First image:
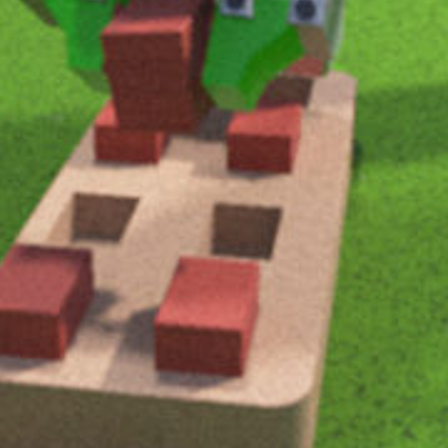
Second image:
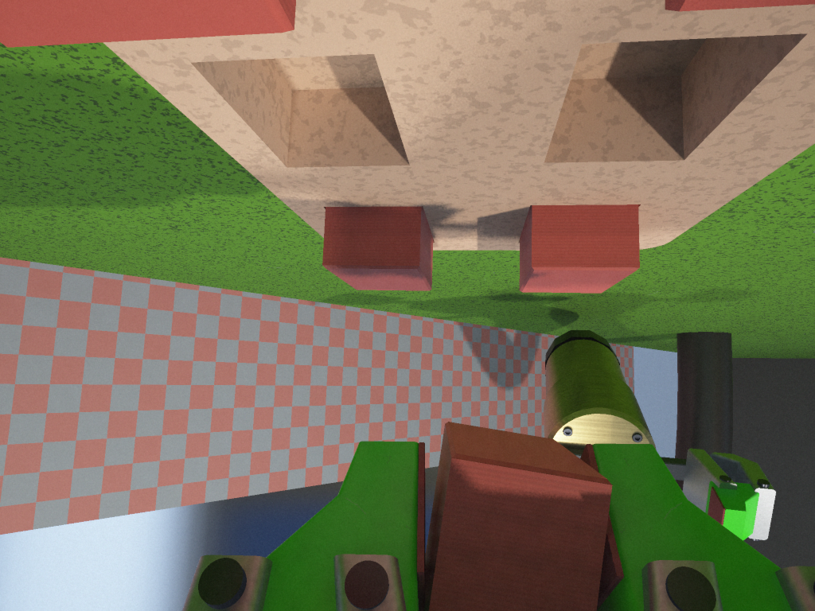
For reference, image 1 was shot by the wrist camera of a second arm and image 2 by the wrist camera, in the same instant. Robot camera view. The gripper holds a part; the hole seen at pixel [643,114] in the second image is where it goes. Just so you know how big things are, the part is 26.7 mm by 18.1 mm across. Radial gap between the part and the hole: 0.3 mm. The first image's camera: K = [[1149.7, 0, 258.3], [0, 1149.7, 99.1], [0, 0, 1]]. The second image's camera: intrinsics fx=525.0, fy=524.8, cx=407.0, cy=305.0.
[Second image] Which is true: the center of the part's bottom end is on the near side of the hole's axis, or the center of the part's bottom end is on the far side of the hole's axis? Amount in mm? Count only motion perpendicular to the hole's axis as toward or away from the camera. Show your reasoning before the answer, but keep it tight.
The second image: leading end at (513, 445), hole at (643, 114)
The first image: leading end at (174, 107), hole at (241, 230)
Let g be the gap along the axis, d the offset away from the second image's camera, and s the offset to the right in the second image
s ≈ -15.7 mm
In the second image it looks 40.7 mm out along the axis: 0.9 g + 0.43 d + 0.05 s = 40.7
In the first image it looks 27.6 mm out along the axis: 0.87 g - 0.49 d + 0.01 s = 27.6
Solving: g = 39.6 mm, d = 13.6 mm
Answer: Far side, 13.6 mm
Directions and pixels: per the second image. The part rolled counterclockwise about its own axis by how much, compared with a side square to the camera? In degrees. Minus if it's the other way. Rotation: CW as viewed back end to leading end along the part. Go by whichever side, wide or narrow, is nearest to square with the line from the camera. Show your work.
Across its leading end, its midline runs from (451, 434) to (575, 455)
Square to the camera, that would run from (452, 433) to (577, 457)
So it's rolled about 10° clockwise
Answer: -10
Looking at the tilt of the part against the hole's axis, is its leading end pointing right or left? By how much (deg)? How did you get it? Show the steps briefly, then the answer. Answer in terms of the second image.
Leading end at (513, 445)
20 mm back along its center line: (492, 593)
If it were straight, that would be at (511, 598)
The difference has a component of 20.0 px left
At about 7.6 px/mm, that's 20.0 / 7.6 = 2.6 mm
Its back end leans asin(2.6 / 20) = 7° that way, so its leading end points right
Answer: Right, 7°
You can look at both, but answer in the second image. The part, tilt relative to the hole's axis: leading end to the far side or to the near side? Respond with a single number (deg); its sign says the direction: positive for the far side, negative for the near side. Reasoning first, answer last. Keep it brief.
Leading end at (513, 445)
20 mm back along its center line: (492, 593)
If it were straight, that would be at (511, 598)
The difference has a component of 0.8 px to the far side
At about 3.1 px/mm, that's 0.8 / 3.1 = 0.3 mm
Its back end leans asin(0.3 / 20) = 1° that way, so its leading end points to the near side
Answer: -1
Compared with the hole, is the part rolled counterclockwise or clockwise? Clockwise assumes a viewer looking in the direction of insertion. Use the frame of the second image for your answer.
Clockwise
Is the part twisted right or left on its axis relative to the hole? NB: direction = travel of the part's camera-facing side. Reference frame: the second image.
Right
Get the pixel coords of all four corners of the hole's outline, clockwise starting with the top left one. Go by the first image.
(213, 202), (284, 207), (271, 261), (194, 254)
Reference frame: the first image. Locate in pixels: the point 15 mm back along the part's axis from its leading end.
(164, 46)
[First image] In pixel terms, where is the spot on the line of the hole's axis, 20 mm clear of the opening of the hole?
(241, 158)
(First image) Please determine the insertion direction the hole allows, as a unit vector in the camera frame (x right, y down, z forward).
[-0.01, 0.92, 0.39]
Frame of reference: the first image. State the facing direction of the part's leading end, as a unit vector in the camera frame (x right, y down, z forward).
[0.12, 0.91, 0.40]
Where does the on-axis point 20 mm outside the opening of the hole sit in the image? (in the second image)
(647, 287)
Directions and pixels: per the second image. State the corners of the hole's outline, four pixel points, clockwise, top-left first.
(582, 44), (807, 33), (684, 160), (543, 162)
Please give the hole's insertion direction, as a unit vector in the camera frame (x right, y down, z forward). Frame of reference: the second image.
[0.03, -0.99, 0.12]
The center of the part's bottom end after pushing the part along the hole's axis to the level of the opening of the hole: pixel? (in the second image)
(515, 169)
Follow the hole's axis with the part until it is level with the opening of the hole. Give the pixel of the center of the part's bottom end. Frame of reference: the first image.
(177, 258)
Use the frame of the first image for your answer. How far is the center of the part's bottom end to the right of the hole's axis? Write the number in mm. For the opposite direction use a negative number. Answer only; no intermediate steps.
-15.7
